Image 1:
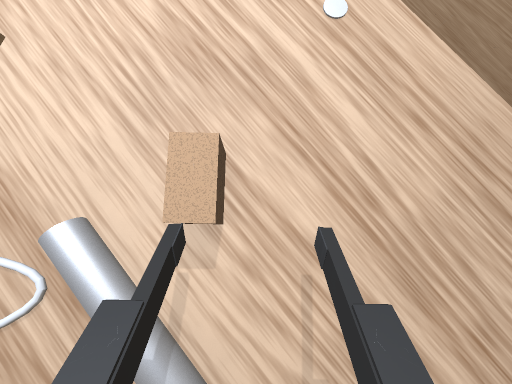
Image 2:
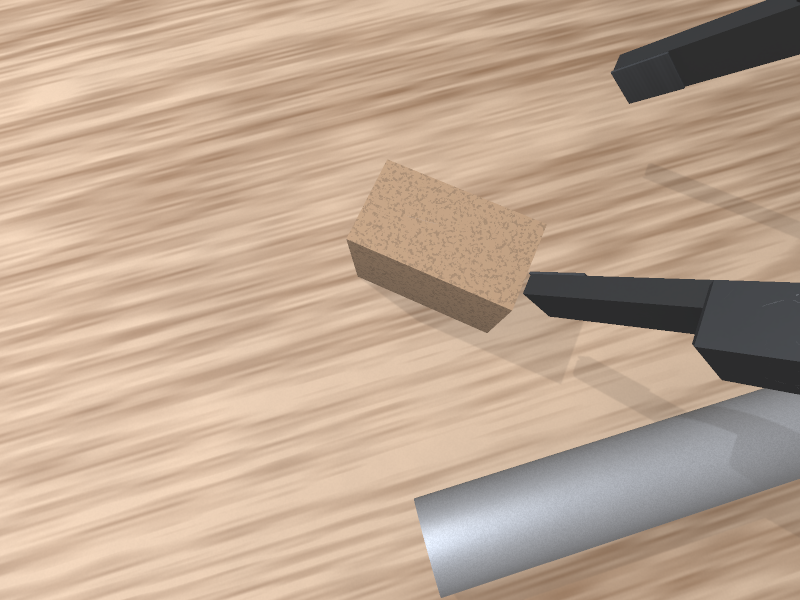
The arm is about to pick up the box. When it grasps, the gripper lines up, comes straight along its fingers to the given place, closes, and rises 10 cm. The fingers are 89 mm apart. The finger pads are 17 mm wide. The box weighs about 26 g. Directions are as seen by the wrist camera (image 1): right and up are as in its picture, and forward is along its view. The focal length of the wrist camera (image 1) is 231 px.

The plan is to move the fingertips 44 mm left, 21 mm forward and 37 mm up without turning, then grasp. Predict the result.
It's held firmly, and lifts cleanly.

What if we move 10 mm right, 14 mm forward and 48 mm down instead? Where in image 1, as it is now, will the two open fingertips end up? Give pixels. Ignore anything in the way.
(204, 294) and (324, 296)

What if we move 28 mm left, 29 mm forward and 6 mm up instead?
(160, 219) and (271, 221)

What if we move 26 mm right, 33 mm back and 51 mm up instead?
(214, 148) and (379, 153)

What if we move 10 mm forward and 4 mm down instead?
(188, 236) and (312, 238)
